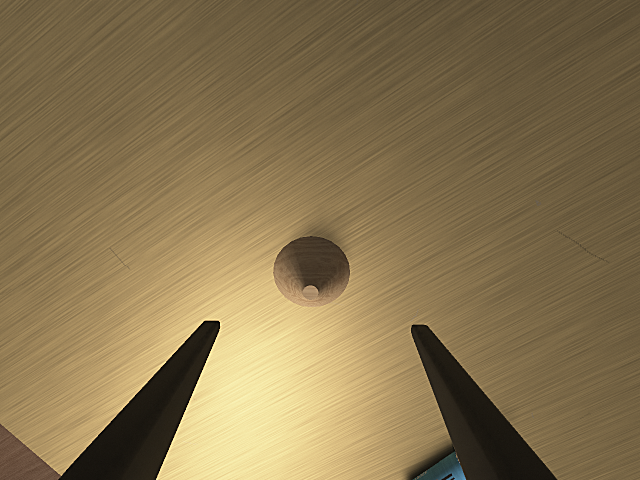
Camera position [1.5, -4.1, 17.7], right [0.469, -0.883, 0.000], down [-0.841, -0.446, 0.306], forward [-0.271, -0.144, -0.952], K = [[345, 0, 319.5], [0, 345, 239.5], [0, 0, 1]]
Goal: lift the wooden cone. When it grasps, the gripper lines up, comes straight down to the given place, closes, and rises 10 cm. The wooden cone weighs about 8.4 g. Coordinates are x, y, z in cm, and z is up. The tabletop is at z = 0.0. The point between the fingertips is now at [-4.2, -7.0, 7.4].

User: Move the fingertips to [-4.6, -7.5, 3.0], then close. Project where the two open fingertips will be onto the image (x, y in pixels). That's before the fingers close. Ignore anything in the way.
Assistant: [253, 286] and [392, 289]

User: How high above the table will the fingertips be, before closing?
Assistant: 3.0 cm

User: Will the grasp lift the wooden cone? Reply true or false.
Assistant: false

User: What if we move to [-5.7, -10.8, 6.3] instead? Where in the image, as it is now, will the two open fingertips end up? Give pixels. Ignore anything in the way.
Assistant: [302, 378] and [464, 381]

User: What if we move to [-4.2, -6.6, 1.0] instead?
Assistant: [247, 254] and [373, 257]

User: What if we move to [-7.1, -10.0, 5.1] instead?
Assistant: [272, 375] and [420, 377]
